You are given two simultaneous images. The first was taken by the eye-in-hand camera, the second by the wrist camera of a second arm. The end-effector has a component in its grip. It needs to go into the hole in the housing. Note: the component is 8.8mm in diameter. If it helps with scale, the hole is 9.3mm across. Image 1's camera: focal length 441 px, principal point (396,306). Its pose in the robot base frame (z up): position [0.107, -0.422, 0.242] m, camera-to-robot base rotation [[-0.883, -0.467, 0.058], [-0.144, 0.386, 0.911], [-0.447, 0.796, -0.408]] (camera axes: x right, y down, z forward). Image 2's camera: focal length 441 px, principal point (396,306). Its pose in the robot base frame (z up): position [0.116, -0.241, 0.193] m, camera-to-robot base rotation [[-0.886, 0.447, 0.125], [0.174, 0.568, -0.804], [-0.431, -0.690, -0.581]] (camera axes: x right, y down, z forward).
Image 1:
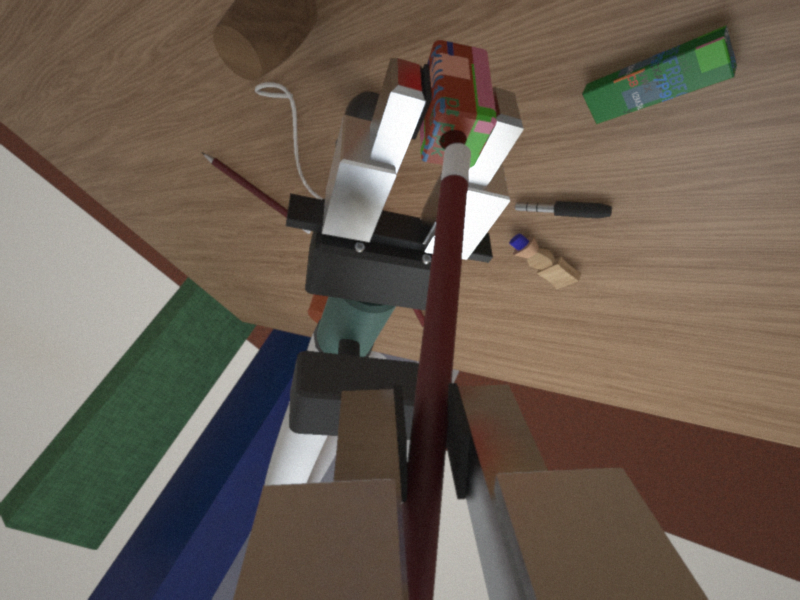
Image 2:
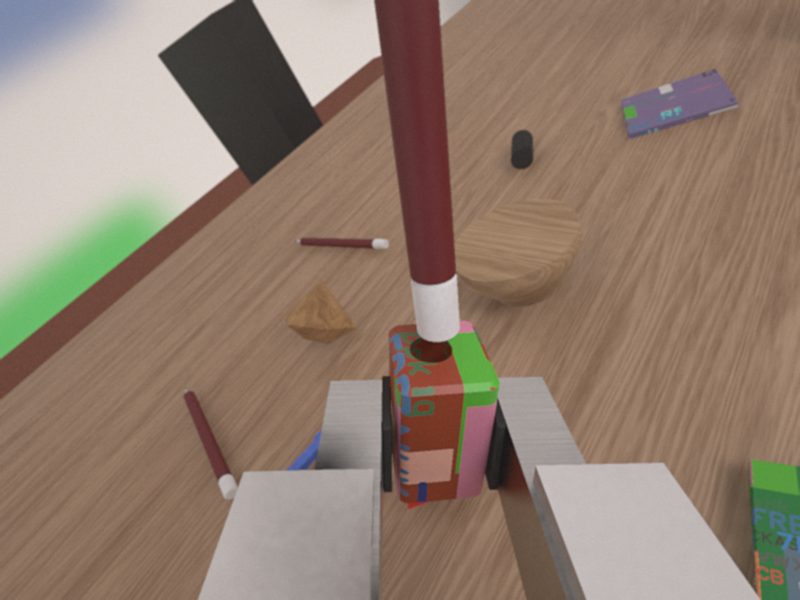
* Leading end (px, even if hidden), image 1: (457,151)
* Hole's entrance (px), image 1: (452,140)
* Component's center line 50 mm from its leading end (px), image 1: (444,280)
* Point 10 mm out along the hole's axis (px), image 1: (454,163)
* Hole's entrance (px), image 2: (431,349)
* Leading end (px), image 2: (438,331)
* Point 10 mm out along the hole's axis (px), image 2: (433,310)
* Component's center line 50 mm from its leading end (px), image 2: (412,63)
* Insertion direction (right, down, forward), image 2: [0.00, 0.84, 0.54]
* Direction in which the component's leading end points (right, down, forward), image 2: [0.13, 0.82, 0.56]
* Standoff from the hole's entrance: 4.5 mm
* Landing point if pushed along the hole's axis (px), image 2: (437,348)
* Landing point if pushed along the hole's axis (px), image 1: (457,141)

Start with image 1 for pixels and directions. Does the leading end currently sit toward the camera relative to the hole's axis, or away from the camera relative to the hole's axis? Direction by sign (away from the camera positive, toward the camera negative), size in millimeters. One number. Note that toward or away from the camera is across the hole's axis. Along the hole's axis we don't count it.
0.6

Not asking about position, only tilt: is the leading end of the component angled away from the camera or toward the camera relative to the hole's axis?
Away

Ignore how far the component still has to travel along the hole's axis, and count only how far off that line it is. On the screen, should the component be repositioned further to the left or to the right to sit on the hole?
It should be repositioned further to the left.

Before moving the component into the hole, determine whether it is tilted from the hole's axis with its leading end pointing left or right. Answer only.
Right

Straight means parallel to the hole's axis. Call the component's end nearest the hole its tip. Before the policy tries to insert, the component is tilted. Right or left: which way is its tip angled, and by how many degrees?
Right, 7.6 degrees
